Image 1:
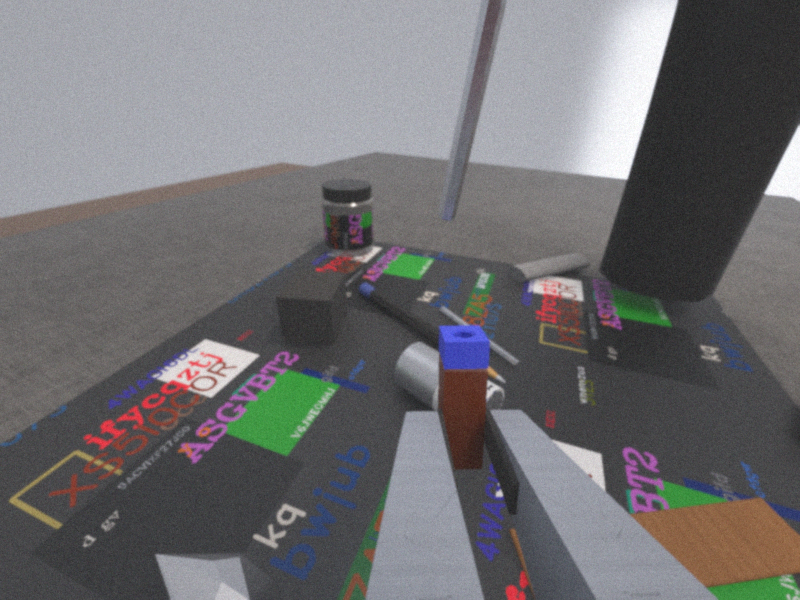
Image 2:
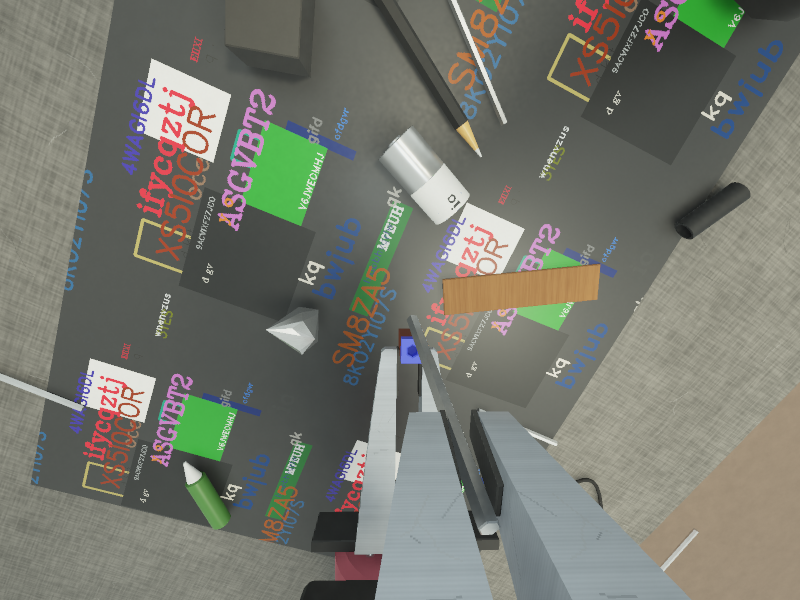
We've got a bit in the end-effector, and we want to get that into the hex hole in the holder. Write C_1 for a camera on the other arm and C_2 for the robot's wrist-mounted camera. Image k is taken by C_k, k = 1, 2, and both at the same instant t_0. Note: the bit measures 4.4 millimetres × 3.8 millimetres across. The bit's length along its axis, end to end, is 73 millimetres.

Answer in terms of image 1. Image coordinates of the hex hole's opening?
[463, 333]
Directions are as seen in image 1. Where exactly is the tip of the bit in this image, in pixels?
[446, 217]
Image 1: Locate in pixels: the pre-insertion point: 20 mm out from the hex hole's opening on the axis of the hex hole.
[466, 244]
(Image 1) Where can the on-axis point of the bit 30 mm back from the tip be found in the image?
[476, 80]
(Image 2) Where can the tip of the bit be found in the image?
[412, 319]
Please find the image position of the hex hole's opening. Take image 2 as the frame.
[412, 351]
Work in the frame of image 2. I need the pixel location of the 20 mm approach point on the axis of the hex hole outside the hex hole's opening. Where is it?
[416, 362]
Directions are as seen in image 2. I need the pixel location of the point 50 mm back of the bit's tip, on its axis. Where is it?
[452, 428]
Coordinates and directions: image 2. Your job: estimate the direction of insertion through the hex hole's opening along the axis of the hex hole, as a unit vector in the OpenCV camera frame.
[-0.04, -0.06, 1.00]
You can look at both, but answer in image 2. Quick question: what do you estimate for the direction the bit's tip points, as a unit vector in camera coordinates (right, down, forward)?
[-0.16, -0.46, 0.87]
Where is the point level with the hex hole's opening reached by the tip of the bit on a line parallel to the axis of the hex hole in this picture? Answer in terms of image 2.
[408, 312]
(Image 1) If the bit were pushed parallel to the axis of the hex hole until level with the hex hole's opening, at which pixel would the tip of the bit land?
[444, 312]
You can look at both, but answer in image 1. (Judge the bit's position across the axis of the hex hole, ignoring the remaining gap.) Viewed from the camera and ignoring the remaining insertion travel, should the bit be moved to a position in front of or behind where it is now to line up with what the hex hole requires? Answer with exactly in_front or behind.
in_front
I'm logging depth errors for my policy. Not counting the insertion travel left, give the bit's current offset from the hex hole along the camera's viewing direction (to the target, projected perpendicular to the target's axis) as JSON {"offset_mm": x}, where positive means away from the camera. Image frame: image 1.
{"offset_mm": 16}
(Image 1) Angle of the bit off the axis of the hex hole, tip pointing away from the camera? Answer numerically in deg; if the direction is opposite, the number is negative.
+23
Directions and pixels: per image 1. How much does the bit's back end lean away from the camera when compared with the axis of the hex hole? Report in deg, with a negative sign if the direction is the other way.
-23
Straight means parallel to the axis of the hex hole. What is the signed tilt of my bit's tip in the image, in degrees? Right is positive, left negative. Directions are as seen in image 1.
-11°
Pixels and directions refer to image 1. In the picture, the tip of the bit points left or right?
left
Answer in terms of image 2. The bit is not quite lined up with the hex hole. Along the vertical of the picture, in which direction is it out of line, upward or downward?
Upward
